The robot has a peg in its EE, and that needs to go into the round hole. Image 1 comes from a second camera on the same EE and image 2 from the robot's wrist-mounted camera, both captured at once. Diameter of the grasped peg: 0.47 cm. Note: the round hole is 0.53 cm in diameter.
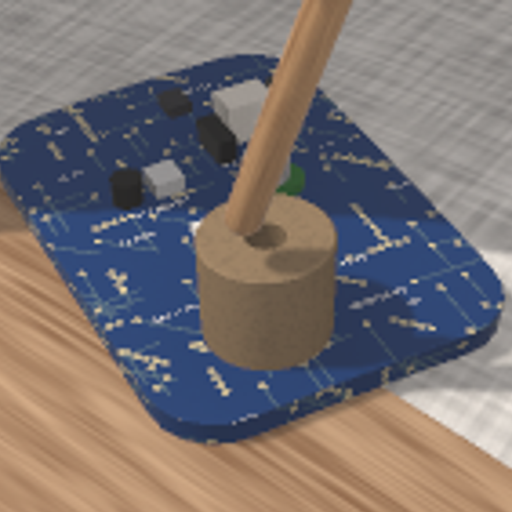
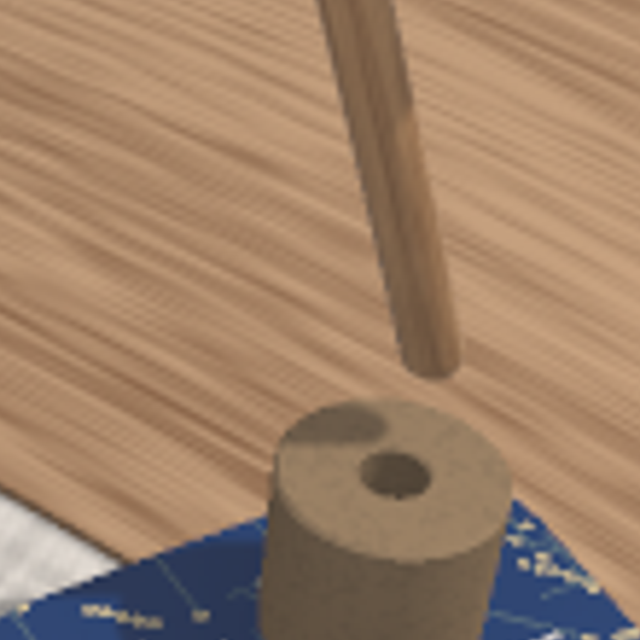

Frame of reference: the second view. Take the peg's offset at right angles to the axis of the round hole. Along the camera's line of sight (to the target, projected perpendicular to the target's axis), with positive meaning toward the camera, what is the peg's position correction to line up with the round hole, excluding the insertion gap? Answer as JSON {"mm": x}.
{"mm": 5.8}

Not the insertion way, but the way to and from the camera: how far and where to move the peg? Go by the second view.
5.8 mm closer to the camera

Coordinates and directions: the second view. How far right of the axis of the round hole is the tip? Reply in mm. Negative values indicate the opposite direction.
1.9

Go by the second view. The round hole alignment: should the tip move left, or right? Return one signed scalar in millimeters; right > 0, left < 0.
-1.9

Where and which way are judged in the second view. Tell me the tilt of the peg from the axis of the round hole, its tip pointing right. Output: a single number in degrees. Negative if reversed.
16.2
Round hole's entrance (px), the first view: (265, 234)
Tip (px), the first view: (239, 230)
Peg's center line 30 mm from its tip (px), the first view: (315, 32)
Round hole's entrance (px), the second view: (394, 472)
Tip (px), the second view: (437, 373)
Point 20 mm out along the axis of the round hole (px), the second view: (429, 258)
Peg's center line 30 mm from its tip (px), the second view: (361, 31)
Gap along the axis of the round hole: 5.3 mm
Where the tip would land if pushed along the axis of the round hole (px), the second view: (427, 426)
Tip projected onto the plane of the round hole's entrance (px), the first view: (240, 262)
